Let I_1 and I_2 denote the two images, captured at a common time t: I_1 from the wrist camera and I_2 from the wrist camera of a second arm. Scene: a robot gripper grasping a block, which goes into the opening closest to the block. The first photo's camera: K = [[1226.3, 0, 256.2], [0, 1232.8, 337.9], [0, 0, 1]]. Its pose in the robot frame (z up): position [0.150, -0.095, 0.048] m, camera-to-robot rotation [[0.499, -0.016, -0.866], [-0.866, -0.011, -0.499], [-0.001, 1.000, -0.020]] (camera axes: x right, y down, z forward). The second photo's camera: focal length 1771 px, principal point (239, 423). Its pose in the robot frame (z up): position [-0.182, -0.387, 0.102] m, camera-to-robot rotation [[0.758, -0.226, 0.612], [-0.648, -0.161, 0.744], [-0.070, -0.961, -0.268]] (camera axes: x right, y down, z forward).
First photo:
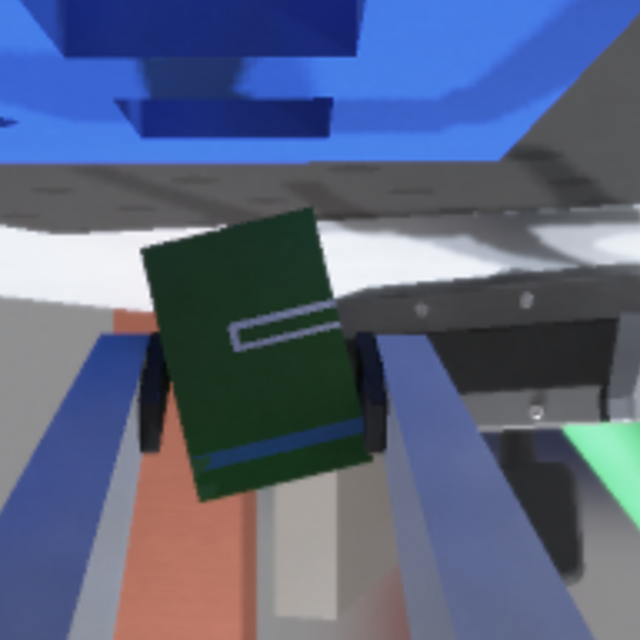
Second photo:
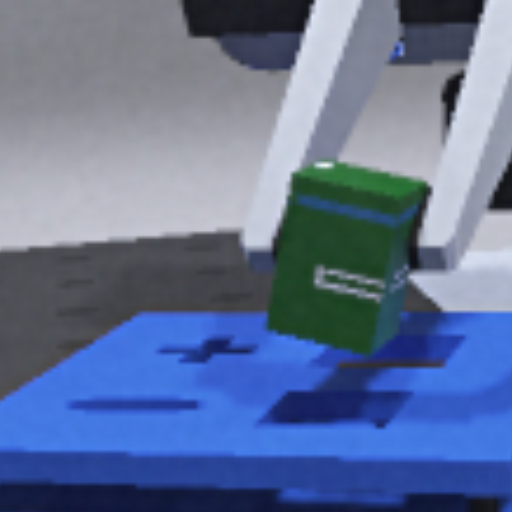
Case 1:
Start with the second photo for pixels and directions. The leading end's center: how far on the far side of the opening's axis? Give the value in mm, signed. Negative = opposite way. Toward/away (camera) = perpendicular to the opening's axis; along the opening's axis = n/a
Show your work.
The second photo: leading end at (332, 331), opening at (335, 407)
The first photo: leading end at (228, 237), opening at (229, 120)
Let g be the gap along the axis, d the offset away from the second photo's camera, and s the offset to the right in the second photo
s ≈ 0.2 mm
In the second photo it looks 13.5 mm out along the axis: 0.96 g + 0.26 d = 13.5
In the first photo it looks 13.2 mm out along the axis: 0.98 g - 0.18 d - 0.06 s = 13.2
Solving: g = 13.7 mm, d = 1.3 mm
=> 1.3

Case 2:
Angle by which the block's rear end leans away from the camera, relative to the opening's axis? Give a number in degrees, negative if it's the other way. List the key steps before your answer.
If it were straight, the block would be seen about 77° from end-on
It's seen about 74° from end-on
Its rear end leans 77 - 74 = 3° nearer to the camera, so its leading end points further from the camera
=> -3

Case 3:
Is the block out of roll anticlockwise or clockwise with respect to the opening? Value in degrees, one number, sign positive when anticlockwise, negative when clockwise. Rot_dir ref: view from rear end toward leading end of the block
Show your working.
Across its leading end, its midline runs from (281, 319) to (384, 344)
Matched to the opening, that would run from (281, 319) to (385, 344)
So it's rolled about 2° clockwise
=> -2

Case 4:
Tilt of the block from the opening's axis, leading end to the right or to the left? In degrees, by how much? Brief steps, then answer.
Leading end at (332, 331)
20 mm back along its center line: (352, 223)
If it were straight, that would be at (326, 220)
The difference has a component of 26.4 px to the right
At about 5.79 px/mm, that's 26.4 / 5.79 = 4.6 mm
Its rear end leans asin(4.6 / 20) = 13° that way, so its leading end points to the left
=> 13 deg left

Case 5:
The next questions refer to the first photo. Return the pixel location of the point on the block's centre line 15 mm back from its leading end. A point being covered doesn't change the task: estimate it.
(258, 364)

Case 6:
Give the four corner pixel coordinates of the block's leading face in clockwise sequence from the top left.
(139, 247), (312, 206), (306, 228), (155, 264)

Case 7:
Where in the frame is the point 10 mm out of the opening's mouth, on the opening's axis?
(229, 206)

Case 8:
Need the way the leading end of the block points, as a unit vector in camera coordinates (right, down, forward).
[-0.23, -0.97, 0.03]

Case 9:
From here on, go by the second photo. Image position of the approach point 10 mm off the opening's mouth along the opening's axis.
(332, 353)

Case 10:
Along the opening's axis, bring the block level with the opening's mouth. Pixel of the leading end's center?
(336, 406)

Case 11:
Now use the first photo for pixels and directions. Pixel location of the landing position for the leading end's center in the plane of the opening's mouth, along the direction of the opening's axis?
(228, 118)
